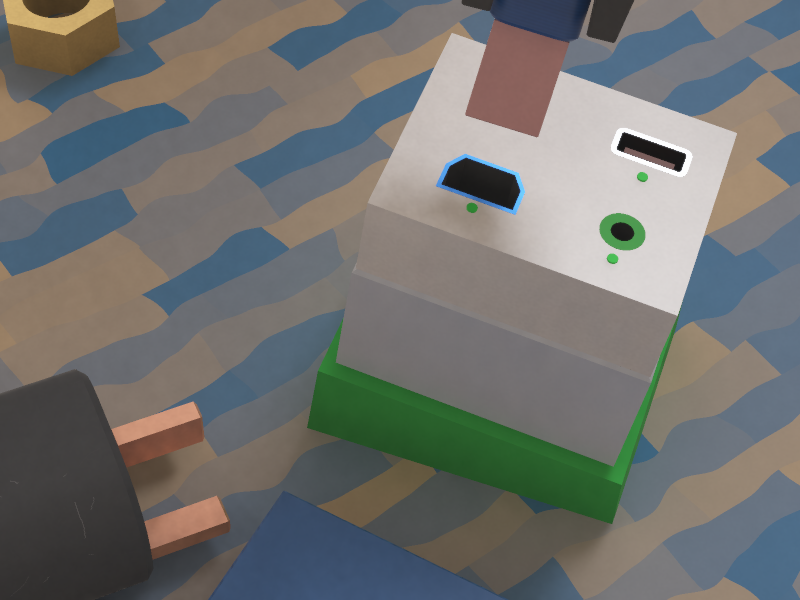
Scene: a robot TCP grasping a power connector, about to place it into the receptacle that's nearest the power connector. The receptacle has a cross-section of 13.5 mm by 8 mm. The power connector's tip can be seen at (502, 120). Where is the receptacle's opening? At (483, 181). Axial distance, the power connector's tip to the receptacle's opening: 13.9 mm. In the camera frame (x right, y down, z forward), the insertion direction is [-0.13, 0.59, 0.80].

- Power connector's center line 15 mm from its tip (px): (528, 39)
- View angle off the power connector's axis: 72°
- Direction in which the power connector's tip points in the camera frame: [-0.27, 0.87, 0.42]
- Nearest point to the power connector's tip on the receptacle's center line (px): (497, 130)
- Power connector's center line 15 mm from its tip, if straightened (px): (518, 59)
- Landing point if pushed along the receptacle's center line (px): (489, 171)
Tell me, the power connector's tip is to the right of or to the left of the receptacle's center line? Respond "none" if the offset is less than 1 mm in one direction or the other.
none
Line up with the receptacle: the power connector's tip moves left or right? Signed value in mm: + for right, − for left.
0
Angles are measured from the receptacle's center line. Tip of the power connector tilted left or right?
Left
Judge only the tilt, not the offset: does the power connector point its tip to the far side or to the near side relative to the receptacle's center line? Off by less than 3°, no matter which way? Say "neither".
Near side
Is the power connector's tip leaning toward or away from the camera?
It's leaning toward the camera.
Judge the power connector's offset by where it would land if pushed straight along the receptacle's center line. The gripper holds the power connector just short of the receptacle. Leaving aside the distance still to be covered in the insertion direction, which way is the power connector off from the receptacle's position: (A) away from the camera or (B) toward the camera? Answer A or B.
A
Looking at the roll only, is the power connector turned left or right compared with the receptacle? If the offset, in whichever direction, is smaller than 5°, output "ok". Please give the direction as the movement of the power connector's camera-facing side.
Right
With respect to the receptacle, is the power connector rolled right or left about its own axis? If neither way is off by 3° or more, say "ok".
Right
